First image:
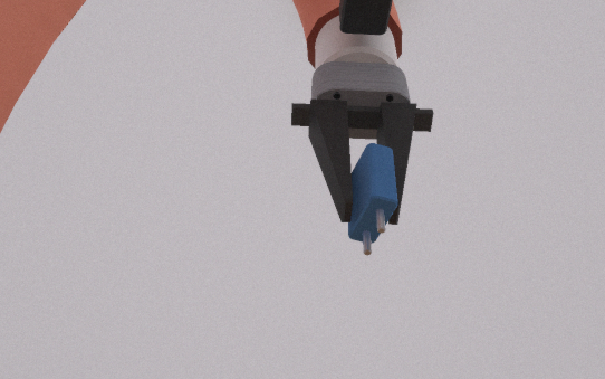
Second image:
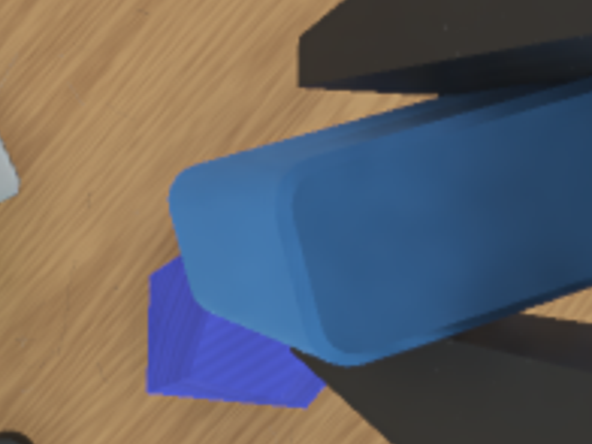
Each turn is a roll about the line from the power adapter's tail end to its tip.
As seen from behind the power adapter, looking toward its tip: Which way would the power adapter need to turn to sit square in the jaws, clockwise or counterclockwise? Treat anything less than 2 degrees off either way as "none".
Clockwise
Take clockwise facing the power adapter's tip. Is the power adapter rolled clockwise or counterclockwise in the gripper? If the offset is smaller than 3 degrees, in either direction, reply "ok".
Clockwise
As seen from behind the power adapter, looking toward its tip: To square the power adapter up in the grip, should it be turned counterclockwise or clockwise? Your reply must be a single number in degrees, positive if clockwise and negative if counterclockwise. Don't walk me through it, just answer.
17
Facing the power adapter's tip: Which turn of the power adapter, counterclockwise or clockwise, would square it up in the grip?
Counterclockwise
